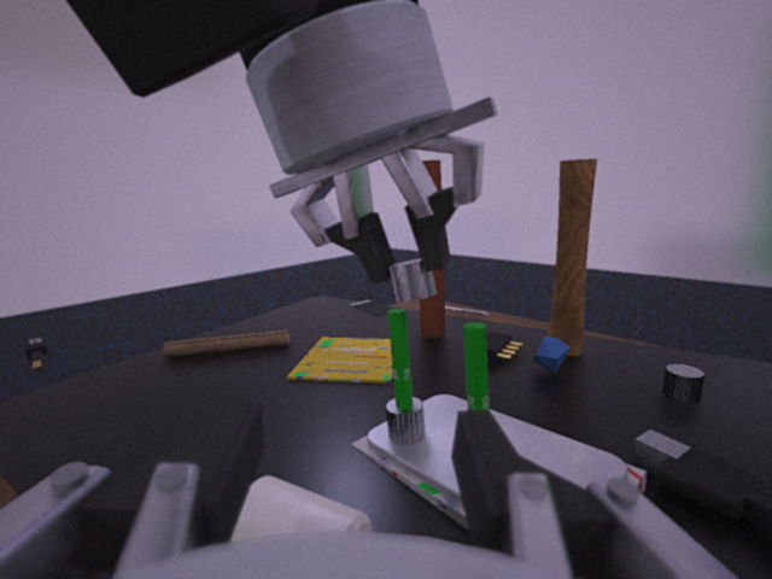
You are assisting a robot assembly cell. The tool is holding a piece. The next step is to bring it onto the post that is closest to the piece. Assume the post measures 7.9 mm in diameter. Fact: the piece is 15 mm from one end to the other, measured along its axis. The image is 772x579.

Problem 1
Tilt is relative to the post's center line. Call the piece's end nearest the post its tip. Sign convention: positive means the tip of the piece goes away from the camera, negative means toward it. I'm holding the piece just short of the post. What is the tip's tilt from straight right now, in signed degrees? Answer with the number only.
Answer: -4

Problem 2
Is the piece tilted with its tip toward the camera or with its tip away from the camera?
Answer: It's tilted 4° with its tip toward the camera.

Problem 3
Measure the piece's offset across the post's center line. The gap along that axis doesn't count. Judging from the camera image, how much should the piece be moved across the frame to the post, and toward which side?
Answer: 8.9 mm toward the left

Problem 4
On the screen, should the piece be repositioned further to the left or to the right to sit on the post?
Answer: It should be repositioned further to the left.

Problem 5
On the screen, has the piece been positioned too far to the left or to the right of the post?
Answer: It has been positioned too far to the right.

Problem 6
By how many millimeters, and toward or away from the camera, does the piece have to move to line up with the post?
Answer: 4.7 mm away from the camera.

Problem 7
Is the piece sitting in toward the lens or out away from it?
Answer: in

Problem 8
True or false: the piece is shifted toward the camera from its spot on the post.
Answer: True

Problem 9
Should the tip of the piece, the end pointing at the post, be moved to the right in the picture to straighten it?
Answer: No
